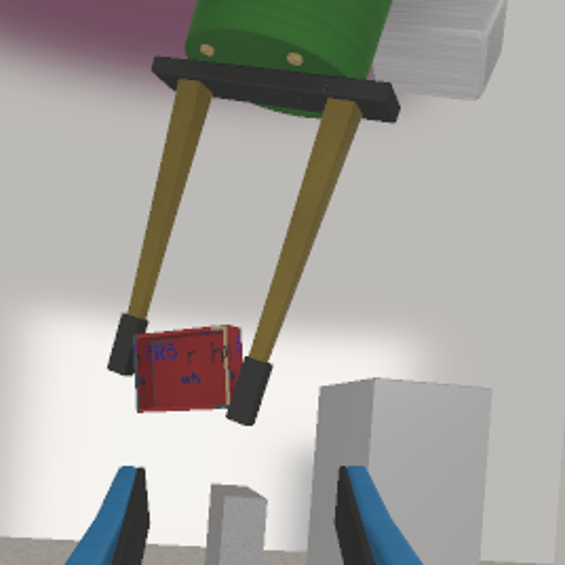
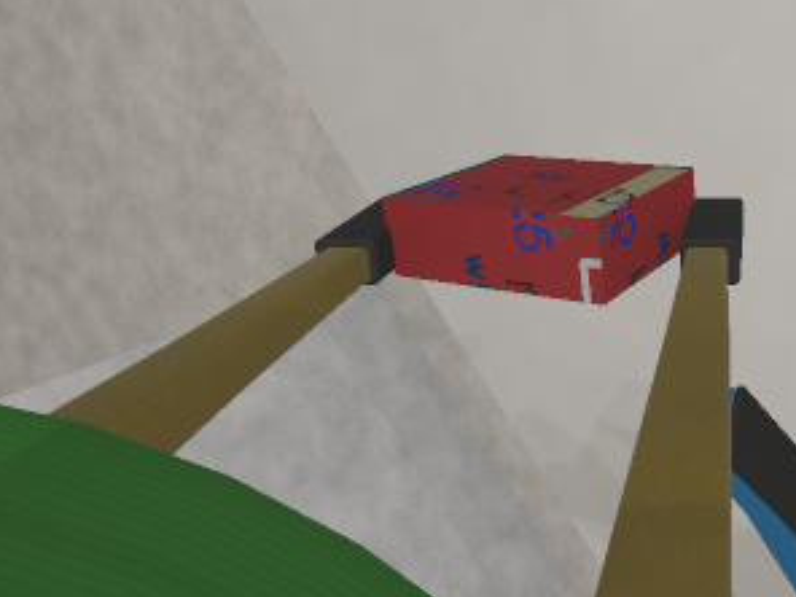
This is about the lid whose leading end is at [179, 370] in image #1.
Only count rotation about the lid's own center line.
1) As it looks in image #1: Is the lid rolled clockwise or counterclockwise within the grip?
Counterclockwise

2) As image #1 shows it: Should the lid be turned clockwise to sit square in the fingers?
Yes

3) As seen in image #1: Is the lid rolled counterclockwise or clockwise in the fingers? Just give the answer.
Counterclockwise

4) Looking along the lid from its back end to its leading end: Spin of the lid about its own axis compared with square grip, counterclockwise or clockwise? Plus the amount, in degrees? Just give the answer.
Clockwise, 22.3°
